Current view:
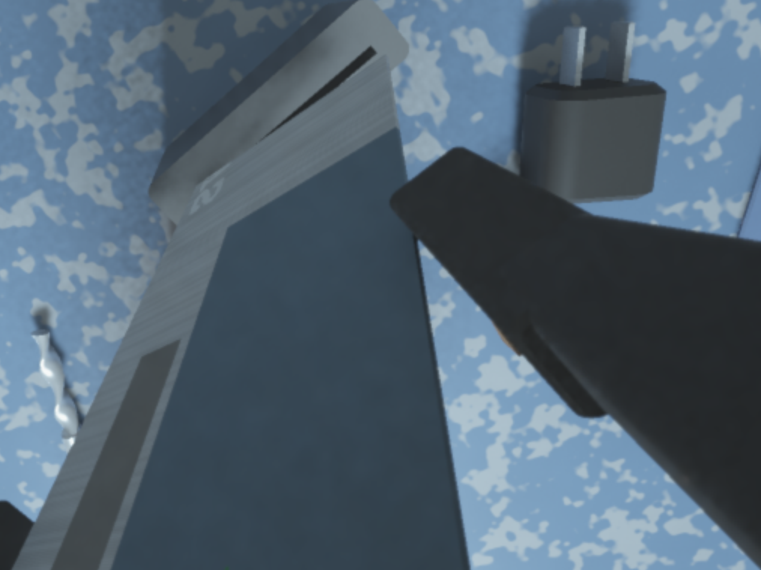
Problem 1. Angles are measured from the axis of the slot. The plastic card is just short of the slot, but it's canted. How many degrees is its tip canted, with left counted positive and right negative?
-13°

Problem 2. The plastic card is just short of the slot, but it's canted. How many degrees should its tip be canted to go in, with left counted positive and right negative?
+13°

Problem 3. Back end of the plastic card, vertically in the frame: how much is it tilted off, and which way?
16°, down

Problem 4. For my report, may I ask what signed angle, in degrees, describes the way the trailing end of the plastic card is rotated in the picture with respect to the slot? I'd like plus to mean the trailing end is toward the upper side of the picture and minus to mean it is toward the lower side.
-16°

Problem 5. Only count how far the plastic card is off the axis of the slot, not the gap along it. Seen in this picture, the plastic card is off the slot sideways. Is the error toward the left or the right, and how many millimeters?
Toward the left, 1.7 mm

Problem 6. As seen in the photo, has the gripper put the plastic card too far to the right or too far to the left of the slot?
It has put it too far to the left.

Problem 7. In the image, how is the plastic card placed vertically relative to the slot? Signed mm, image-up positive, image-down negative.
+1.8 mm
